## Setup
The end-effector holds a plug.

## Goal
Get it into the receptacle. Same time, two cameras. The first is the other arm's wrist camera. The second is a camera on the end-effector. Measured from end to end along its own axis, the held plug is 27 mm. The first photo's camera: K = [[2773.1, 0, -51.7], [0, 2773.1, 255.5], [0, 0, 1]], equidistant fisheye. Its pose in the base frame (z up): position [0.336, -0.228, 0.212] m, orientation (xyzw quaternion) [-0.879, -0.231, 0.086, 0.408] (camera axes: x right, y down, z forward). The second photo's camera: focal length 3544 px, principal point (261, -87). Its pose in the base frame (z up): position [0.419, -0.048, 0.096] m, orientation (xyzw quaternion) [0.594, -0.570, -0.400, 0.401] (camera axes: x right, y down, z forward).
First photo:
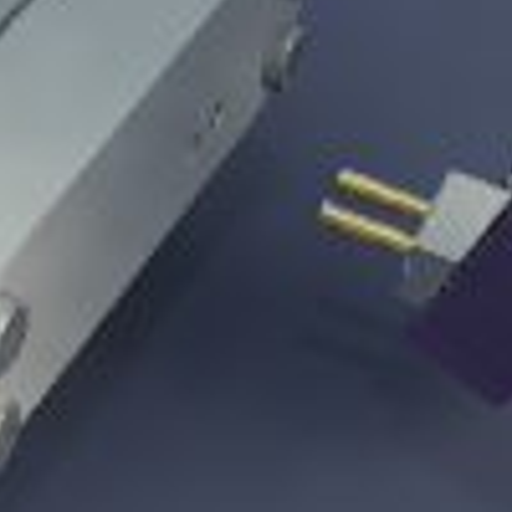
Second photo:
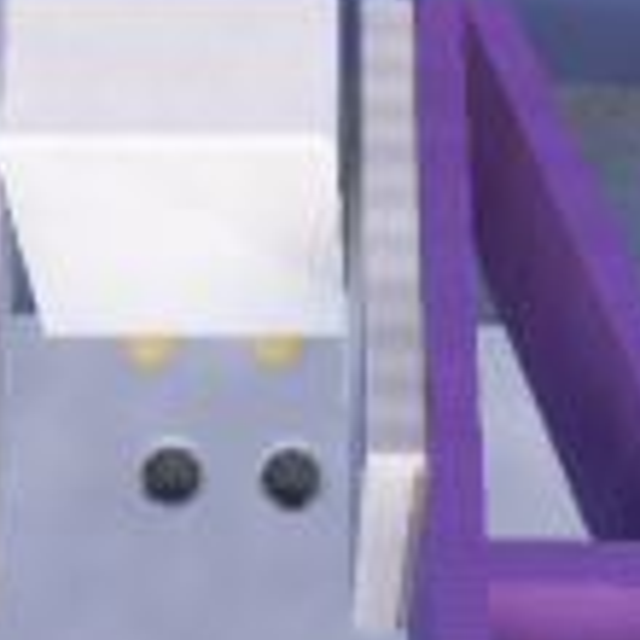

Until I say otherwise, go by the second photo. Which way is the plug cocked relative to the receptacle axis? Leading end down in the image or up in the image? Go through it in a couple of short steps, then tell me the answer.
Leading end at (210, 338)
20 mm back along its center line: (179, 139)
If it were straight, that would be at (219, 195)
The difference has a component of 57.0 px up in the image
At about 27.96 px/mm, that's 57.0 / 27.96 = 2.0 mm
Its rear end leans asin(2.0 / 20) = 6° that way, so its leading end points down in the image
Answer: Down

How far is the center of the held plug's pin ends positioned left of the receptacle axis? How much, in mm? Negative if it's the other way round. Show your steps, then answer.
Leading end at (210, 338), receptacle at (232, 474)
Gap along the axis ≈ 11.6 mm
Pushed straight in, it lands at (206, 405)
Its miss has a component of 25.6 px left
Scale that way ≈ 23.58 px/mm
Offset = 25.6 / 23.58 = 1.1 mm
Answer: 1.1

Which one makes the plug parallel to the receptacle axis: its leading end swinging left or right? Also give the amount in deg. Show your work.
Leading end at (210, 338)
20 mm back along its center line: (179, 139)
If it were straight, that would be at (219, 195)
The difference has a component of 40.6 px left
At about 29.13 px/mm, that's 40.6 / 29.13 = 1.4 mm
Its rear end leans asin(1.4 / 20) = 4° that way, so its leading end points right
Answer: Left, 4°

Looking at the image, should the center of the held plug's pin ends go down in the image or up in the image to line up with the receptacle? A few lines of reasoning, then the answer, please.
Leading end at (210, 338), receptacle at (232, 474)
Gap along the axis ≈ 11.6 mm
Pushed straight in, it lands at (206, 405)
Its miss has a component of 68.8 px up in the image
Scale that way ≈ 23.28 px/mm
Offset = 68.8 / 23.28 = 3.0 mm
Answer: Down

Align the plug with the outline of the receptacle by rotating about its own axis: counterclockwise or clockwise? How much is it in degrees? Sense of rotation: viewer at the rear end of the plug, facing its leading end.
0°

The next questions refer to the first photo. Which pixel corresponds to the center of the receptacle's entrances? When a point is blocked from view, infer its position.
(206, 131)

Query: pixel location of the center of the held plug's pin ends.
(330, 195)

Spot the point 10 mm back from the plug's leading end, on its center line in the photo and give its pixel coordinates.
(437, 237)

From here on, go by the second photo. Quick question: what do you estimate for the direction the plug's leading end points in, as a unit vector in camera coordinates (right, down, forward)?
[0.04, 0.45, 0.89]

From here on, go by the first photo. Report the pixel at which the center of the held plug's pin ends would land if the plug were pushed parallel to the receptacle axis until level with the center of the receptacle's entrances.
(208, 151)

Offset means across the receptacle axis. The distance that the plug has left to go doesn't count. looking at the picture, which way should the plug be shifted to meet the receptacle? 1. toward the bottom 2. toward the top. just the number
2

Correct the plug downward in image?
No

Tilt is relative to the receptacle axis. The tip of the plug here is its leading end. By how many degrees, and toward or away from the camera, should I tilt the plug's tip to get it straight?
7 degrees, away from the camera.
